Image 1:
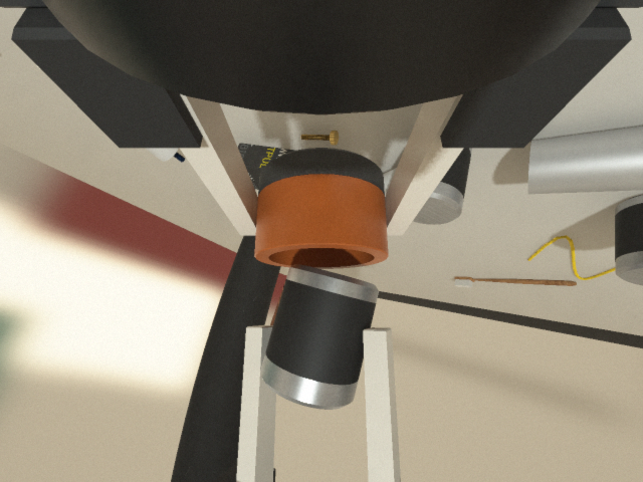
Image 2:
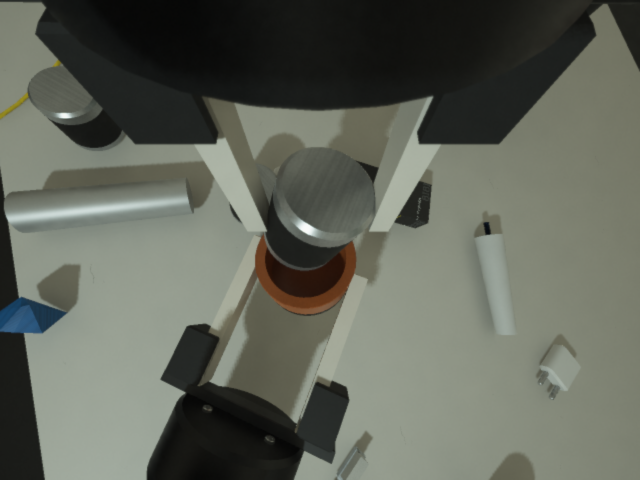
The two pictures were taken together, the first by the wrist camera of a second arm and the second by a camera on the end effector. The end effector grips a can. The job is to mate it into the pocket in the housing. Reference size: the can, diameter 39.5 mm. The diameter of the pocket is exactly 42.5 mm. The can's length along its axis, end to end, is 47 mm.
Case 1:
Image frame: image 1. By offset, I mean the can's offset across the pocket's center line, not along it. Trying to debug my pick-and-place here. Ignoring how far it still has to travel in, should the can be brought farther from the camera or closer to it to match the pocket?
Closer

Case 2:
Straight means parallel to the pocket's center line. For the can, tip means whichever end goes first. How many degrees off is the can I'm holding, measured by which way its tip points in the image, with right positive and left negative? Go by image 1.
15°

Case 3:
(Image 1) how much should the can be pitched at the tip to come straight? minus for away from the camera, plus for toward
-5°

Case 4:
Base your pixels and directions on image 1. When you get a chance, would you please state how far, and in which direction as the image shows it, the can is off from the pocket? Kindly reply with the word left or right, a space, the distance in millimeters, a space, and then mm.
right 6 mm
